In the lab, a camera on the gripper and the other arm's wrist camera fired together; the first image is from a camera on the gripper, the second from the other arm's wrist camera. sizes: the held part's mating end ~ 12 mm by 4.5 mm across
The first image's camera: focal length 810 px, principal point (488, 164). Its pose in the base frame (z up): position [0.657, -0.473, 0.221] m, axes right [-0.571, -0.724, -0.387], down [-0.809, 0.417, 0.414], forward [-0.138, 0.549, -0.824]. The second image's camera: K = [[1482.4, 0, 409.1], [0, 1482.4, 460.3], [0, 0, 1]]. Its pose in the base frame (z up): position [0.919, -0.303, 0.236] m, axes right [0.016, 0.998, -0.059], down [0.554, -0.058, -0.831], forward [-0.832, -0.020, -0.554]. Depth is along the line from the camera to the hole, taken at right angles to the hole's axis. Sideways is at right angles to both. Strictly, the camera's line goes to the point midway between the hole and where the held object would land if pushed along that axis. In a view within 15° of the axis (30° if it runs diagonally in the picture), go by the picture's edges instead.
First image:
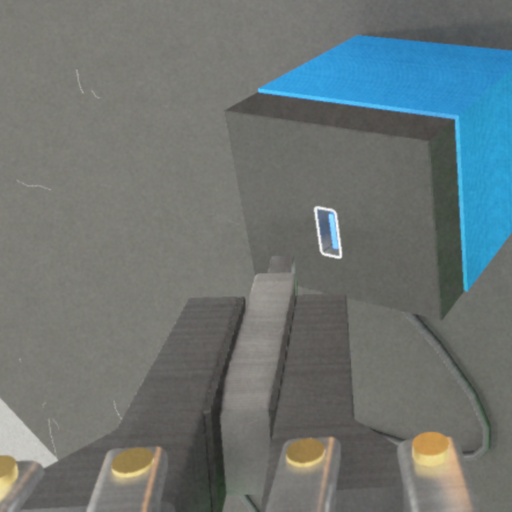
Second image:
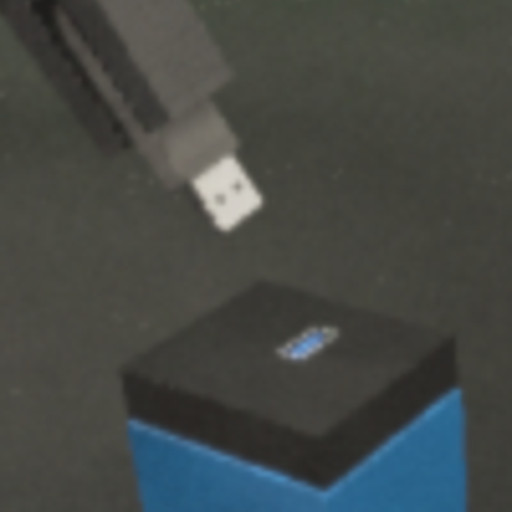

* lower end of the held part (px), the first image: (284, 282)
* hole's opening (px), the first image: (328, 232)
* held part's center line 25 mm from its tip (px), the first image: (270, 347)
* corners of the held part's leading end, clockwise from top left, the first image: (271, 255), (294, 255), (296, 307), (274, 308)
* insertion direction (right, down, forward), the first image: [0.39, -0.41, 0.82]
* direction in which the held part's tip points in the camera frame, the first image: [-0.14, -0.32, 0.94]
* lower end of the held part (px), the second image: (239, 220)
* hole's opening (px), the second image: (308, 342)
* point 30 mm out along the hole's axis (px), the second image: (294, 214)
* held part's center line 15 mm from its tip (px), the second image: (197, 157)
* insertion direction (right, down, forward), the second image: [0.06, 0.83, 0.55]
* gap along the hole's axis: 0.0295 m
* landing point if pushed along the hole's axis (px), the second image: (256, 345)
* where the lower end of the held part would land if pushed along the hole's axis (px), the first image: (358, 215)
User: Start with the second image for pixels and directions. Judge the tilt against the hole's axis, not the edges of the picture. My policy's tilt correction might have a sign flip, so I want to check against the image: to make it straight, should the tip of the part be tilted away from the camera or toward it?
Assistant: The tip should be tilted away from the camera.
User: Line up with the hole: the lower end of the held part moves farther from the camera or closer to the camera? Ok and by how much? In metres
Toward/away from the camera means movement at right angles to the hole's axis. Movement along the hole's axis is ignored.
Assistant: 0.0015 m closer
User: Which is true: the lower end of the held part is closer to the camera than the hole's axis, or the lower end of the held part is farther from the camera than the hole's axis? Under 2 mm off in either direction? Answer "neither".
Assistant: neither
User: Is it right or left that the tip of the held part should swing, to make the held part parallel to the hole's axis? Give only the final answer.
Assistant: left
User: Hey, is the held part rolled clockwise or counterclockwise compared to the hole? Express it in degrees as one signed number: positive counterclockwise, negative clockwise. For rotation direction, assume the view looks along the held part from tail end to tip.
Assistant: -3
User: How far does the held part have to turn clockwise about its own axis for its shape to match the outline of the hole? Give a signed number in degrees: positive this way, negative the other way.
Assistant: -3
